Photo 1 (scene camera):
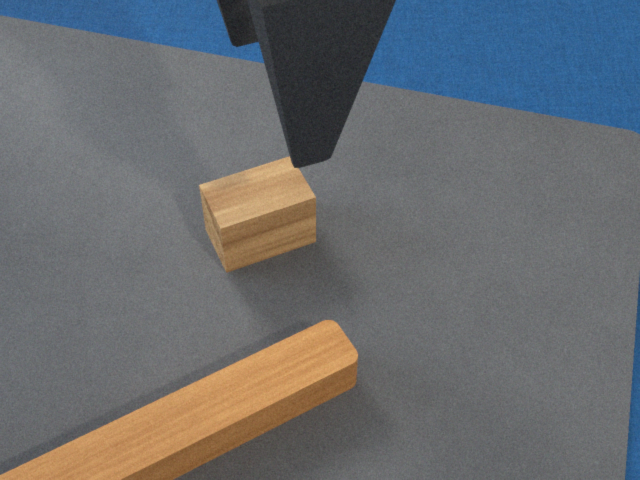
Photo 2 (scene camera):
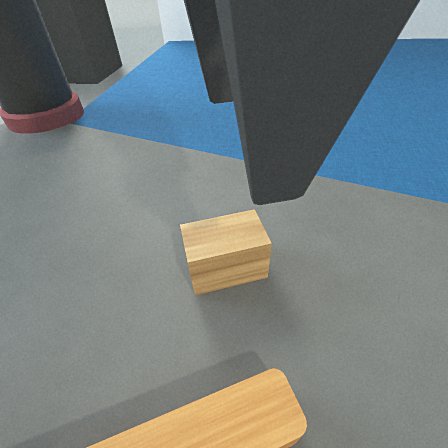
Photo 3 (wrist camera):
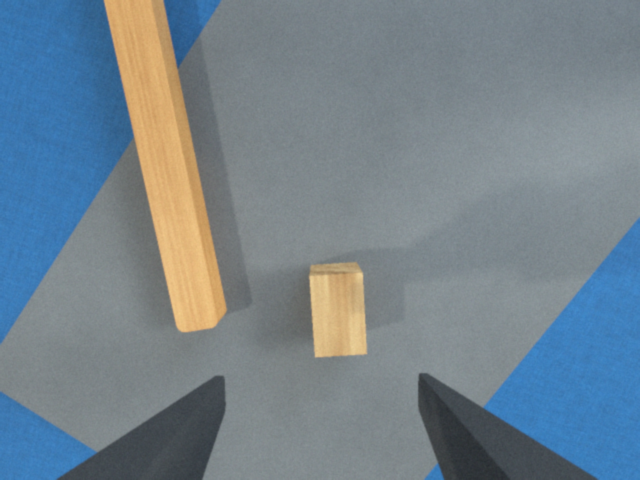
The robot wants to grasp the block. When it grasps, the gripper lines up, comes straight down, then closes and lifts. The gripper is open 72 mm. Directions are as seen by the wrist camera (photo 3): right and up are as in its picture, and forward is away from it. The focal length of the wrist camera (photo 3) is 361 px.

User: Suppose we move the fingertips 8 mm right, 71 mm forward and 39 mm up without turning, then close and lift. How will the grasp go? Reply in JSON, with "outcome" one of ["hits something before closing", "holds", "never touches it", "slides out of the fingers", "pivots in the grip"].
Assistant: {"outcome": "holds"}

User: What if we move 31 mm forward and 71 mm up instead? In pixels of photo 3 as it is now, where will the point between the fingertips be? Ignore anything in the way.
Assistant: (321, 208)

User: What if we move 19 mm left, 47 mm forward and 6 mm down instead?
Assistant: (283, 363)

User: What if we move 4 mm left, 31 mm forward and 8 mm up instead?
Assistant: (313, 344)
